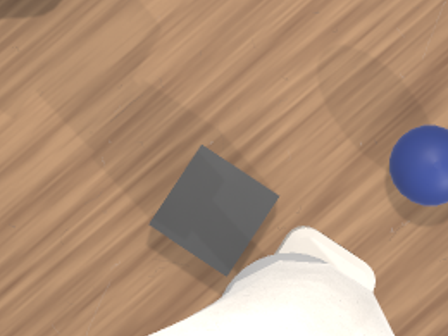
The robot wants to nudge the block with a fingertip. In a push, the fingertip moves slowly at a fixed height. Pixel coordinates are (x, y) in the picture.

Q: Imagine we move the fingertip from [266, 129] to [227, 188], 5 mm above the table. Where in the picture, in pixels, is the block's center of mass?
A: [214, 209]

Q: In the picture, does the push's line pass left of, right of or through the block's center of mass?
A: Through it

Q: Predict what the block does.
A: It slides along with almost no turn.
